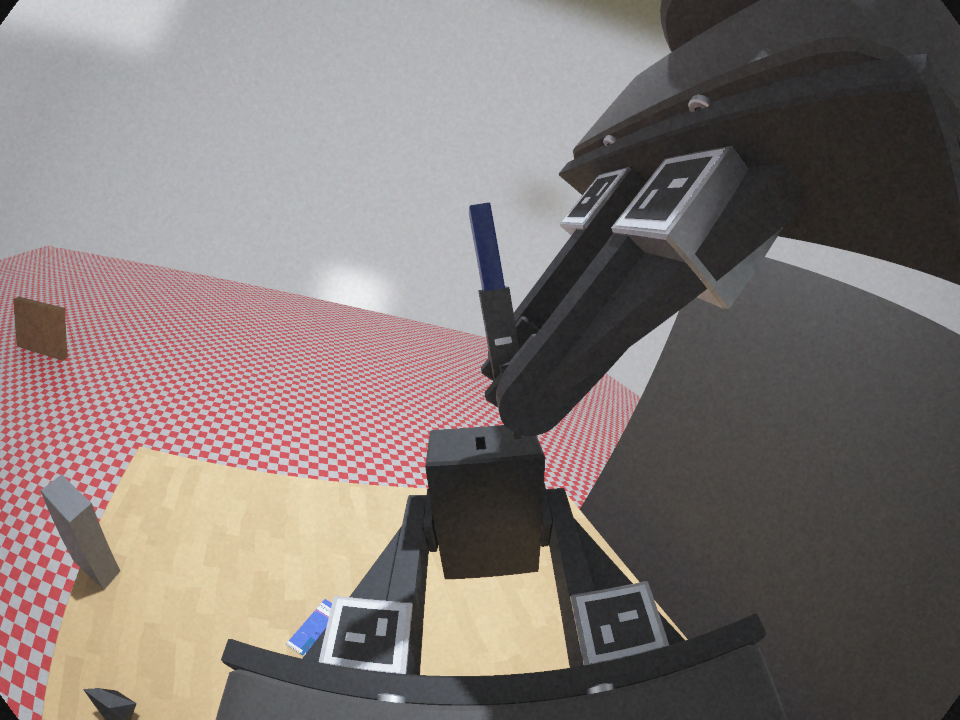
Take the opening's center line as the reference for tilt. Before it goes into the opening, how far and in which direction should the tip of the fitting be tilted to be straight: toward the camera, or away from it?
4° away from the camera
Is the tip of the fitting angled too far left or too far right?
Too far right
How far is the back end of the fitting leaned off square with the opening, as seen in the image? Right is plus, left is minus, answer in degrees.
-7°
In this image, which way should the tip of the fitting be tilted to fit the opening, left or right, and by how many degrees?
Left, 7 degrees
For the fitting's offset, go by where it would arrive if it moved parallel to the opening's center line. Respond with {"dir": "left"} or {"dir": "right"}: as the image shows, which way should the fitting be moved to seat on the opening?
{"dir": "left"}
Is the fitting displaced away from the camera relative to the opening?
No
